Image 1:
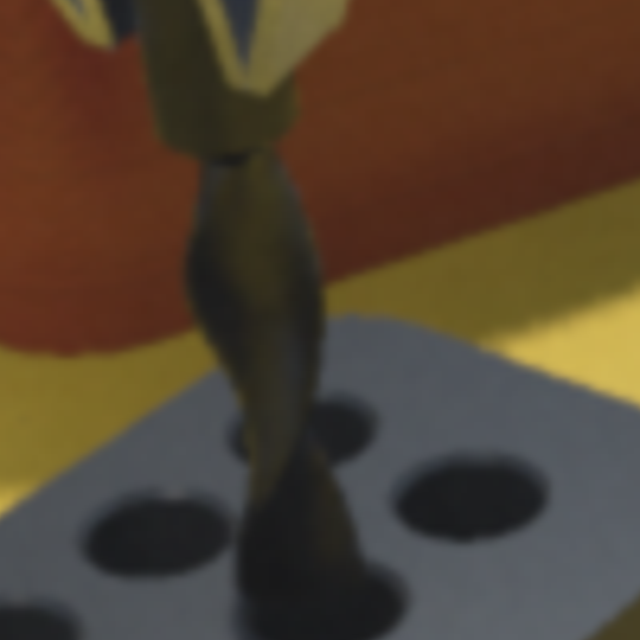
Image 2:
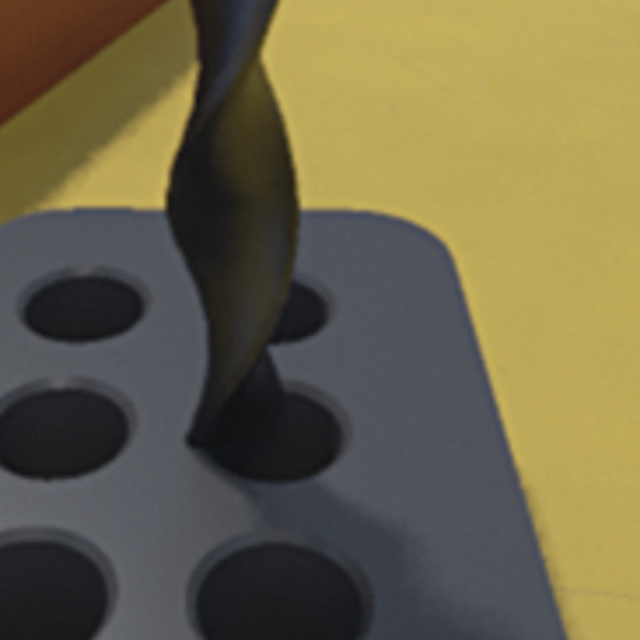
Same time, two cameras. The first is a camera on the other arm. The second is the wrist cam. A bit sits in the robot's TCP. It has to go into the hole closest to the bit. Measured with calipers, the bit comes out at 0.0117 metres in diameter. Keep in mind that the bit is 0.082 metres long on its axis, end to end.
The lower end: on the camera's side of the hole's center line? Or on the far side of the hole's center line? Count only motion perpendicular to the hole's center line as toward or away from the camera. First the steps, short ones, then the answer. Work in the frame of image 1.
Image 1: lower end at (301, 585), hole at (326, 604)
Image 2: lower end at (236, 420), hole at (273, 427)
Let g be the gap along the axis, d the offset away from image 1's camera, and s the offset to the right in image 1
s ≈ -2.1 mm
In image 1 it looks 1.9 mm out along the axis: 0.81 g + 0.58 d = 1.9
In image 2 it looks -3.4 mm across the axis (right is positive): -0.72 d + 0.69 s = -3.4
Solving: g = 0.4 mm, d = 2.7 mm
Answer: Far side
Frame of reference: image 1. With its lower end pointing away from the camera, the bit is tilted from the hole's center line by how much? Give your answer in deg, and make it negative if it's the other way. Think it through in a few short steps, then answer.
If it were straight, the bit would be seen about 55° from end-on
It's seen about 54° from end-on
Its top leans 55 - 54 = 1° towards the camera, so its lower end points away from the camera
Answer: 1
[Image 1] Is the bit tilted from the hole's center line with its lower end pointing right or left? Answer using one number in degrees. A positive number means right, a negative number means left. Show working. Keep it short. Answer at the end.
Lower end at (301, 585)
50 mm back along its center line: (219, 77)
If it were straight, that would be at (244, 70)
The difference has a component of 25.4 px left
At about 12.67 px/mm, that's 25.4 / 12.67 = 2.0 mm
Its top leans asin(2.0 / 50) = 2° that way, so its lower end points right
Answer: 2
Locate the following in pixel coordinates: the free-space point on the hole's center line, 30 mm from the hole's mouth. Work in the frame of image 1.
(295, 308)
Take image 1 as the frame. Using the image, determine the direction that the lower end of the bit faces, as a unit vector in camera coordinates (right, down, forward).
[0.11, 0.79, 0.60]
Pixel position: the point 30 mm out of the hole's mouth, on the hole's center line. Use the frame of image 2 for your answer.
(279, 144)
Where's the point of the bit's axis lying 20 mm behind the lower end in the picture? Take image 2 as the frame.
(233, 243)
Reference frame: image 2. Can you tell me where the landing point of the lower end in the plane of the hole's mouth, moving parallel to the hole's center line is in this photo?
(236, 423)
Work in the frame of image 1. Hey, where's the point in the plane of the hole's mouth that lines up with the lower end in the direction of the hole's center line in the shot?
(301, 588)
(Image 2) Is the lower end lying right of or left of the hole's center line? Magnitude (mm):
3.4 mm left
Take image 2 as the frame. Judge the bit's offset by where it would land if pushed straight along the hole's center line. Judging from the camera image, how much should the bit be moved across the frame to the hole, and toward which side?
3.4 mm toward the right
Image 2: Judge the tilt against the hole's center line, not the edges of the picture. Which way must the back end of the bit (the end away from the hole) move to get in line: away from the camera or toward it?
Away from the camera
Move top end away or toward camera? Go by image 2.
away
